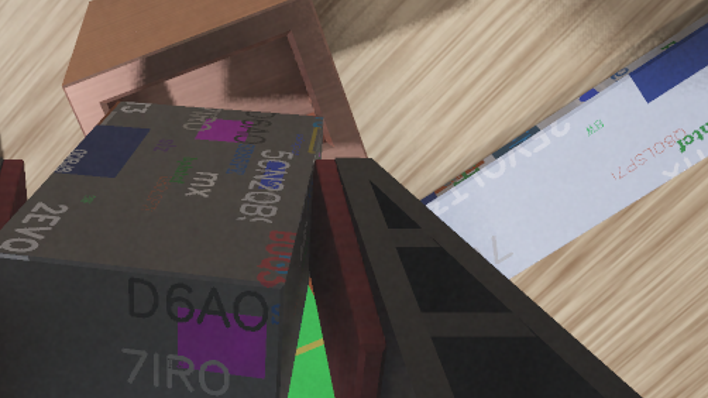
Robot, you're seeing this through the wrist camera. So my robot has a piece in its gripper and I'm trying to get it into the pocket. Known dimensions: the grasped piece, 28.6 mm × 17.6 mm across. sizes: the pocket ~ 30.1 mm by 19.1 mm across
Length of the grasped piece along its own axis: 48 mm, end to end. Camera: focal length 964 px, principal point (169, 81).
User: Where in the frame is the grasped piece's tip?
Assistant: (217, 167)
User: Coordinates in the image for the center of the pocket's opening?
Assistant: (217, 124)
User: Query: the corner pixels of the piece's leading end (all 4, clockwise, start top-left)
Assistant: (118, 100), (323, 115), (317, 235), (119, 215)
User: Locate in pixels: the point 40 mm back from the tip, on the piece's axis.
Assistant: (148, 310)
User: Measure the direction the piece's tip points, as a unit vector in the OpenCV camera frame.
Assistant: [0.22, -0.28, 0.93]
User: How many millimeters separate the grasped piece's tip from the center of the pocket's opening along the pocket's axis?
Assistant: 17.9 mm
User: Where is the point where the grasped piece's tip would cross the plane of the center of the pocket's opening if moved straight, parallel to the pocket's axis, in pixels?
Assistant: (212, 121)
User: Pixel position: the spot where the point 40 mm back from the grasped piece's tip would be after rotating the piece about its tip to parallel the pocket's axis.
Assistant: (236, 327)
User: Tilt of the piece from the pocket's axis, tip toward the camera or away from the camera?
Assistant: away
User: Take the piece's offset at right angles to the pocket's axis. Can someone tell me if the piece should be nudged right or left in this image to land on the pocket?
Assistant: It should be nudged right.
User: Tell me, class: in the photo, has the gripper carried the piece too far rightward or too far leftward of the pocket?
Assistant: It has carried it too far leftward.
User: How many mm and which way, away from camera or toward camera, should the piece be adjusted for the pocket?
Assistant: 0.6 mm away from the camera.
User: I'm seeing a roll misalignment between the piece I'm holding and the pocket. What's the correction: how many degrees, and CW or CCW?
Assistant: 21.6° CCW
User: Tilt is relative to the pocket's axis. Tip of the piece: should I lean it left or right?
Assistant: Left.
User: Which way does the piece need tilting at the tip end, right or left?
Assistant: Left
